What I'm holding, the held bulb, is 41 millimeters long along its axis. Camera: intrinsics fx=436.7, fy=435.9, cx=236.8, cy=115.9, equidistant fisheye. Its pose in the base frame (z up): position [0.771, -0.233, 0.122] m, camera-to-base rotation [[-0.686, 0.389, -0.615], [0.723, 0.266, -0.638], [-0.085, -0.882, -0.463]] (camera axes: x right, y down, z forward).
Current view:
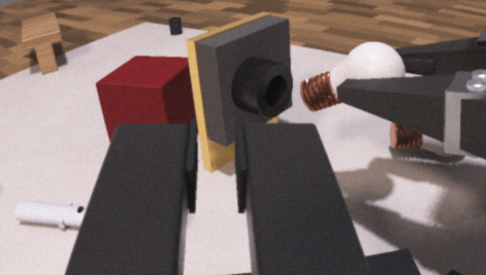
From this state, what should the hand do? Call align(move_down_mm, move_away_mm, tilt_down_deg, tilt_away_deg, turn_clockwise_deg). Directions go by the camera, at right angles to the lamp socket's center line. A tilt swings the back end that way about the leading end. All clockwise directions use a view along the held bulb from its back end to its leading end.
align(1.8, 2.1, 31, 0, 0)

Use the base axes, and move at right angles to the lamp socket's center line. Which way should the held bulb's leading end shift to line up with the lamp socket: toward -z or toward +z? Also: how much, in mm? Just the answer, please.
-z, 2.7 mm

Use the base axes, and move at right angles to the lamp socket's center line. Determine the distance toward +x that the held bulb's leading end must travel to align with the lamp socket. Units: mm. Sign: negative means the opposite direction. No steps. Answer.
-0.9

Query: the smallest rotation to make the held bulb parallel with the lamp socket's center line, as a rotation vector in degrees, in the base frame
[-27, 0, -16]

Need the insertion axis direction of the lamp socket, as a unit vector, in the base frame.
[0.00, -1.00, 0.00]

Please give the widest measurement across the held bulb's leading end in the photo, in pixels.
33 px

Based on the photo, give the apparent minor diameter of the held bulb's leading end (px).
15 px

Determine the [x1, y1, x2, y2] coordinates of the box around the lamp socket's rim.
[265, 74, 286, 107]

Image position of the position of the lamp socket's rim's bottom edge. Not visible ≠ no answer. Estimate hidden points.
[271, 107]

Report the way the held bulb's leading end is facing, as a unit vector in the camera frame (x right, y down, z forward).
[-0.76, 0.27, 0.59]

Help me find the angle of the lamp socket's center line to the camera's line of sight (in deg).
54°

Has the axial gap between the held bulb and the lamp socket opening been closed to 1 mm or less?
no

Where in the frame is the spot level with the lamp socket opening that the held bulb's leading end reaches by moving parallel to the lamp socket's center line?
[274, 86]

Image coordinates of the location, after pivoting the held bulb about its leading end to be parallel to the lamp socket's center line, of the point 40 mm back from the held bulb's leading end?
[398, 123]

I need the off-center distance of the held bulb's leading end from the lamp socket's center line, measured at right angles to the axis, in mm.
2.8 mm

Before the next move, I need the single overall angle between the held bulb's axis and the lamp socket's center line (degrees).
31°
